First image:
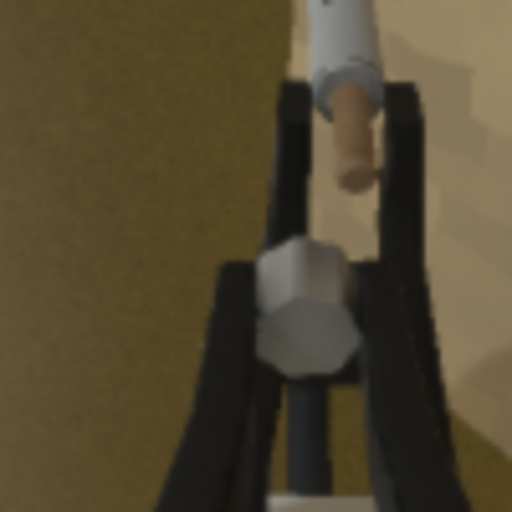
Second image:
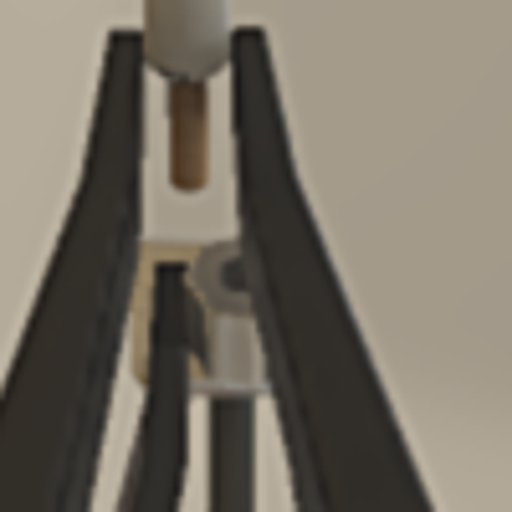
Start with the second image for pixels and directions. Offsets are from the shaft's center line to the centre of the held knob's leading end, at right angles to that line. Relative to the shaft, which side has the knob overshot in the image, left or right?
Right
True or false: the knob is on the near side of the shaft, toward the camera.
True
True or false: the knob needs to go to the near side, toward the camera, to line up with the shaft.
False
